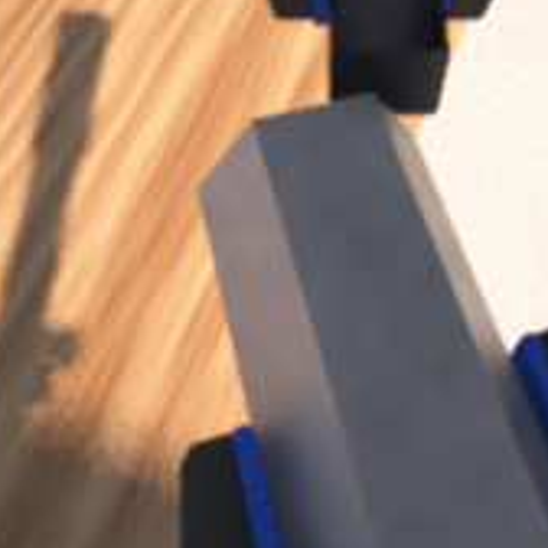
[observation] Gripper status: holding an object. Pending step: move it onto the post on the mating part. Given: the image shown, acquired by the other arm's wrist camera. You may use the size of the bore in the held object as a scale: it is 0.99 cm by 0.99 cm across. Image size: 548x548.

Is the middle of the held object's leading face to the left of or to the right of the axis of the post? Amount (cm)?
left, 0.66 cm

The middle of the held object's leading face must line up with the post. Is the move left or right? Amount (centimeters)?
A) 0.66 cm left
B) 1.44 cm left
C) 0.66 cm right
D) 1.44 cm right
C

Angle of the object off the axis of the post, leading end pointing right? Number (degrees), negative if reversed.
-17

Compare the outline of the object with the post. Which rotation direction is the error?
Counterclockwise

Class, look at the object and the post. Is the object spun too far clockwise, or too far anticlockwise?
anticlockwise

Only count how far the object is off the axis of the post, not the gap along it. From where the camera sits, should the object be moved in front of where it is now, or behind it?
in front

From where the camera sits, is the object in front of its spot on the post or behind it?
behind
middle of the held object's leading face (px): (308, 158)
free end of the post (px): (386, 85)
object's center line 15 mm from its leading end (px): (364, 327)
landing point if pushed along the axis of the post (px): (308, 126)
